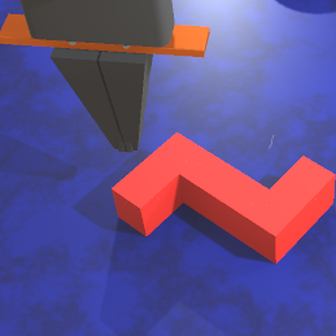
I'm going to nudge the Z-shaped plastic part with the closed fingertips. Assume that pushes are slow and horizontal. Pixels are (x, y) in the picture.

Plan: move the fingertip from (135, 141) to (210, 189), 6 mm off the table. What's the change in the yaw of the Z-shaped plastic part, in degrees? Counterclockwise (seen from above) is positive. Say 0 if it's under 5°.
0
